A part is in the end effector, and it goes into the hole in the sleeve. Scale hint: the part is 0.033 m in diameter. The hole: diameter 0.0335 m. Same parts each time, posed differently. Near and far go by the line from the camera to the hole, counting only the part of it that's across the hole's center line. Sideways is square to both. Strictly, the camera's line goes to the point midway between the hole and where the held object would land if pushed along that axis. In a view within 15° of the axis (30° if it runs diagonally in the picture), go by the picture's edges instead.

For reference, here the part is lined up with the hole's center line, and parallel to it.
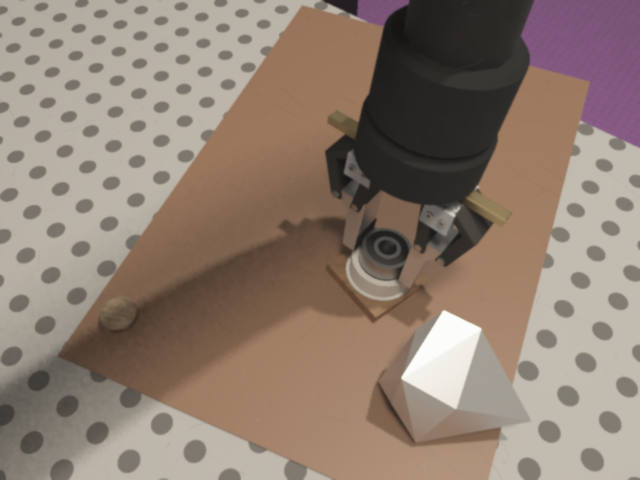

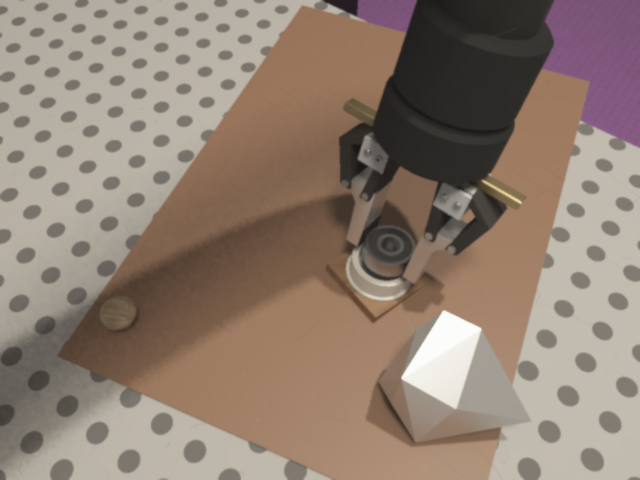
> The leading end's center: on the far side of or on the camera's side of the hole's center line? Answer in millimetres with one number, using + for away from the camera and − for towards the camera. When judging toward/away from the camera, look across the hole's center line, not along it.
+0.9
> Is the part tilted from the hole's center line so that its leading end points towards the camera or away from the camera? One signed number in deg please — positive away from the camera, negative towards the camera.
-1
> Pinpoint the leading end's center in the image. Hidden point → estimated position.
[387, 256]
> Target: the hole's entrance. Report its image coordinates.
[383, 259]
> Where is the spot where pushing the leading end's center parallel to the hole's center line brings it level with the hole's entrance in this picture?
[386, 259]
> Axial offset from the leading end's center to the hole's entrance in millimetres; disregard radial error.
3.9 mm

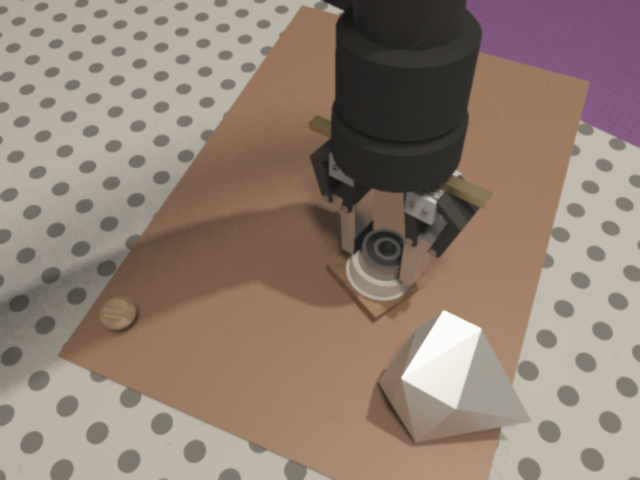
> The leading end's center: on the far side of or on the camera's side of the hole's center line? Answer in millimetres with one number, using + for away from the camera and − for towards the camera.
0.0
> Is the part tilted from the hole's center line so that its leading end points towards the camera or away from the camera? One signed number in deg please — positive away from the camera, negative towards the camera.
+1
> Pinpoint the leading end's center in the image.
[383, 259]
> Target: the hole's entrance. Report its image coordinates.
[383, 259]
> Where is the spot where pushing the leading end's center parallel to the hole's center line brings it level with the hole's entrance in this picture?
[383, 259]
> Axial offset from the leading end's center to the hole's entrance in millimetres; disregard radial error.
0.5 mm

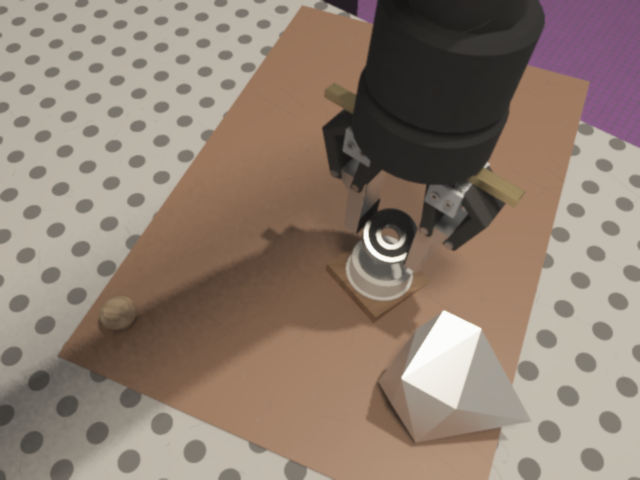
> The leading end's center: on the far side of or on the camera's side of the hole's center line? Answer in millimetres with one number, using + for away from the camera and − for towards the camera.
-4.1
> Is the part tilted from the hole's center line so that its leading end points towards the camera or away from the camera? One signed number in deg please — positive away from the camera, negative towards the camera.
+28
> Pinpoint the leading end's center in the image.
[388, 238]
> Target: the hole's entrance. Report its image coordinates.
[383, 259]
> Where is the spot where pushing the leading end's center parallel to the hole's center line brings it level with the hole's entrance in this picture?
[379, 263]
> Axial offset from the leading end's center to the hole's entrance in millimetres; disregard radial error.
27.6 mm

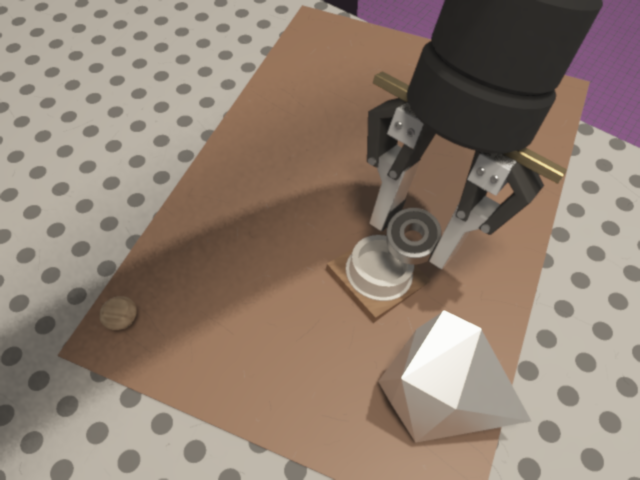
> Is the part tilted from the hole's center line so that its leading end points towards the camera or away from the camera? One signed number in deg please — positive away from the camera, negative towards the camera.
+19
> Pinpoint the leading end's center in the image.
[412, 239]
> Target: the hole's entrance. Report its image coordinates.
[383, 259]
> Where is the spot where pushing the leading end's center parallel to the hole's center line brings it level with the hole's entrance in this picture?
[403, 262]
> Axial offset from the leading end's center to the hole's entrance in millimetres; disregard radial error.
25.0 mm

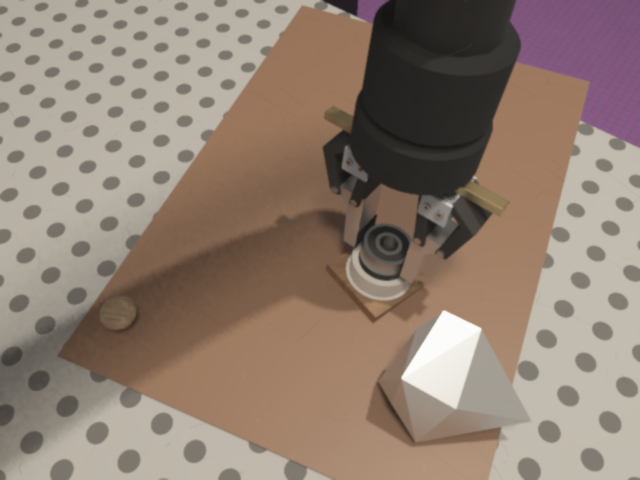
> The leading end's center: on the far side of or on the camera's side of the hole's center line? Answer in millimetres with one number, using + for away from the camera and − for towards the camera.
+2.2
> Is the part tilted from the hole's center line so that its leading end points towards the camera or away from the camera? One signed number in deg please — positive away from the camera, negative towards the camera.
+1
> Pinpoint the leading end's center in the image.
[384, 254]
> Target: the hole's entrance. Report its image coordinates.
[383, 259]
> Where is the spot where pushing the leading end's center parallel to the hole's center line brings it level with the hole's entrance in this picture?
[383, 257]
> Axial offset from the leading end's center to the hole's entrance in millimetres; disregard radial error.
3.1 mm

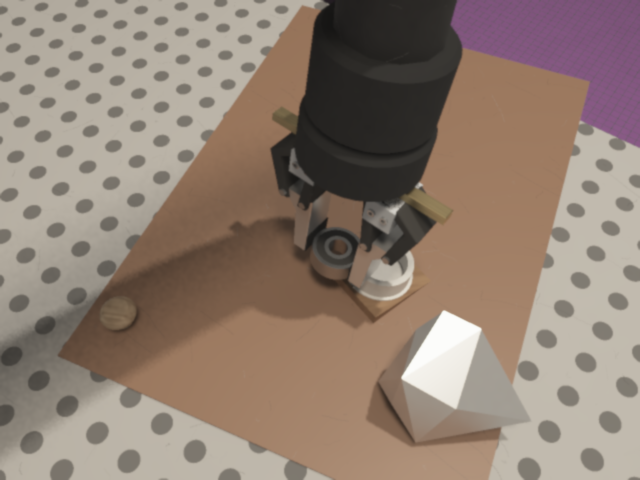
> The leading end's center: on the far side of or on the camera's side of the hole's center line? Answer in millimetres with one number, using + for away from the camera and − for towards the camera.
-10.7
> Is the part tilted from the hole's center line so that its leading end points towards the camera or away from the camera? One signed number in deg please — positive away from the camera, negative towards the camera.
+1
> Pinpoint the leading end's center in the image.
[335, 258]
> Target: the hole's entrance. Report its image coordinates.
[383, 259]
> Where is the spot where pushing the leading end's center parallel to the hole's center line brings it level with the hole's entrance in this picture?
[334, 259]
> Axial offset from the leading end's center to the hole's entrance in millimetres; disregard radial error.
1.4 mm

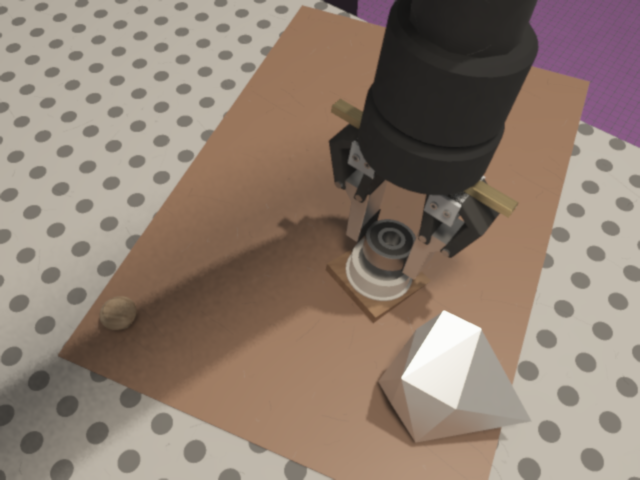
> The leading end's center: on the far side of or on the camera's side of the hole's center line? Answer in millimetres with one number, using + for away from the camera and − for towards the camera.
+2.2
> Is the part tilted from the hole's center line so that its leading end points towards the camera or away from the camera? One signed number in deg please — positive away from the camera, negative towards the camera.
-2
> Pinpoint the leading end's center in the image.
[387, 250]
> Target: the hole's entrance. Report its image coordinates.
[383, 259]
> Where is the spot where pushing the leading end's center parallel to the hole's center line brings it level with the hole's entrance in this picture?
[385, 257]
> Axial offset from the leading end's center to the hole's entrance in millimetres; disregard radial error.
8.2 mm
